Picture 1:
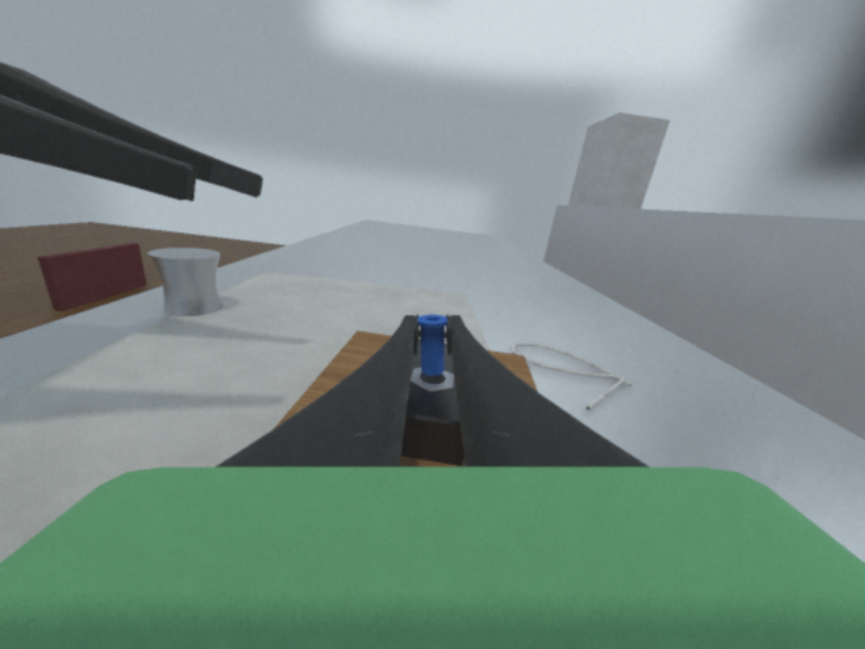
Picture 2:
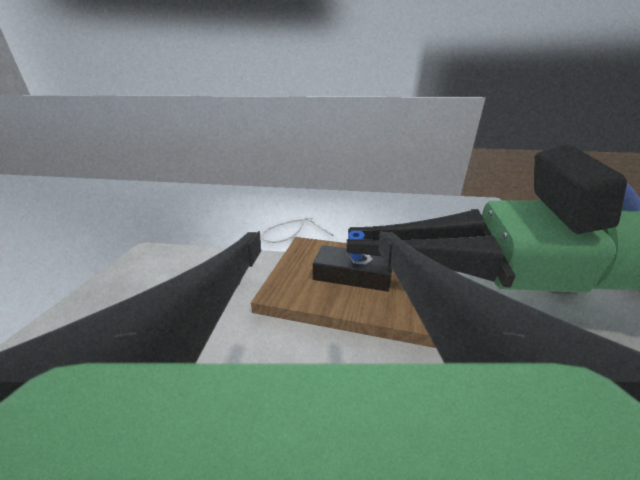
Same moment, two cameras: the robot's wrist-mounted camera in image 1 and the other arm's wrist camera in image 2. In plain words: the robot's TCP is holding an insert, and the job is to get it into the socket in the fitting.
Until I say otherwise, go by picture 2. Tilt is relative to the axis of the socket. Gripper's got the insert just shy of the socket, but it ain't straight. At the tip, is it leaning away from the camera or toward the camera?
Away

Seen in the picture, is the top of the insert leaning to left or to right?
left

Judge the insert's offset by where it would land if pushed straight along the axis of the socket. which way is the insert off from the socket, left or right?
left

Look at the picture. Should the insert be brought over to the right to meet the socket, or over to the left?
right
